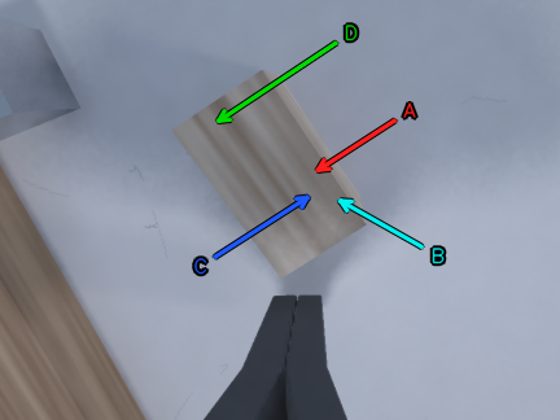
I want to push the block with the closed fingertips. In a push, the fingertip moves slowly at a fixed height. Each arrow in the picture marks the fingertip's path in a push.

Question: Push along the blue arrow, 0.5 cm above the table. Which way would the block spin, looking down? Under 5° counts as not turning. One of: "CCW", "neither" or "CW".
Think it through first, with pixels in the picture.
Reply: The push goes from (215, 256) to (307, 197).
In the picture, it goes mostly right.
The center of mass is at (280, 167). Projected to the push's height, it's at (283, 162).
The push's line passes below the center of mass.
Pushing right, below the center of mass, turns it counterclockwise.
Answer: CCW
